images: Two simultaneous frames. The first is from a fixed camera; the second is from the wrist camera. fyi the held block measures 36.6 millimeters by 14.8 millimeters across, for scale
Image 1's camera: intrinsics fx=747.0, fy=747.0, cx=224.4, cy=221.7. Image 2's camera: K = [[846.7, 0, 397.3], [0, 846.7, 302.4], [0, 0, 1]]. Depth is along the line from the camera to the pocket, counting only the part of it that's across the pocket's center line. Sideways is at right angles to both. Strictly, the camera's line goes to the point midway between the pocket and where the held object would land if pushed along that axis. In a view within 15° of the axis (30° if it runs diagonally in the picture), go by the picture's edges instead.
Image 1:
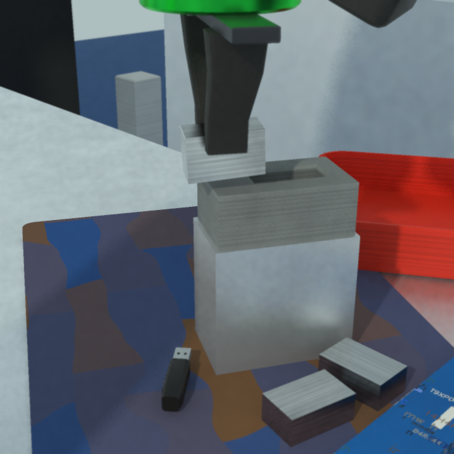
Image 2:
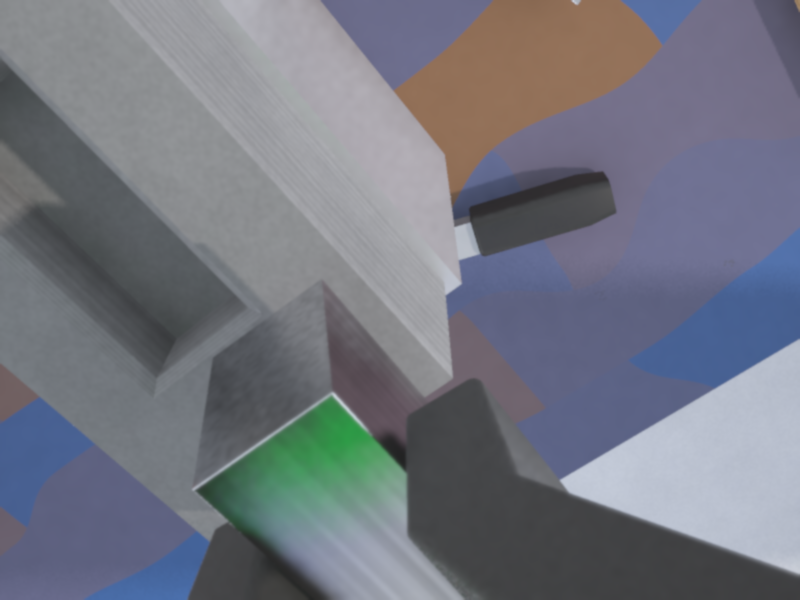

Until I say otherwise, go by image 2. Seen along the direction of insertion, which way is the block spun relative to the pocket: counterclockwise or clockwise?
It's spun clockwise.
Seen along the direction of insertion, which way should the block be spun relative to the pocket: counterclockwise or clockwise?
It should be spun counterclockwise.
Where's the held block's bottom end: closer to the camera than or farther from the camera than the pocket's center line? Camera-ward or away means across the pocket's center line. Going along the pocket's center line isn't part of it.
Farther
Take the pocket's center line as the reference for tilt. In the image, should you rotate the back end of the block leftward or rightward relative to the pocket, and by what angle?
Leftward, 7°
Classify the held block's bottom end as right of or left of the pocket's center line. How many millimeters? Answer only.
Right, 38.2 mm
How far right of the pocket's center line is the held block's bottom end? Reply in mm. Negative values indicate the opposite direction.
38.2
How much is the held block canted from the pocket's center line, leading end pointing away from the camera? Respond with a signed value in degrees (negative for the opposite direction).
4
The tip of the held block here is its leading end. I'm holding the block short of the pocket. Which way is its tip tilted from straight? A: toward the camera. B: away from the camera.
B
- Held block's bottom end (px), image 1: [223, 172]
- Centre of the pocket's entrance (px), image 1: [286, 173]
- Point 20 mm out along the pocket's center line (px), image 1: [288, 135]
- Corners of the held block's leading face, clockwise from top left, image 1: [183, 170], [257, 160], [265, 174], [188, 184]
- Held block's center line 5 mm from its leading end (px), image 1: [223, 162]
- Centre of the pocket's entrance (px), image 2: [81, 237]
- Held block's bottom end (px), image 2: [368, 428]
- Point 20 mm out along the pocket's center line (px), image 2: [7, 318]
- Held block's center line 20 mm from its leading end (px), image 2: [387, 547]
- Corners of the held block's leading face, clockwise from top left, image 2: [212, 356], [321, 278], [505, 490], [407, 553]
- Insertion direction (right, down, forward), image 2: [0.01, -0.44, 0.90]
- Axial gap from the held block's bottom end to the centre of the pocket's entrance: 8.4 mm
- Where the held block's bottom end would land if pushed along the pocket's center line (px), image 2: [371, 389]
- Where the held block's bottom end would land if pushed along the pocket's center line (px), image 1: [223, 189]
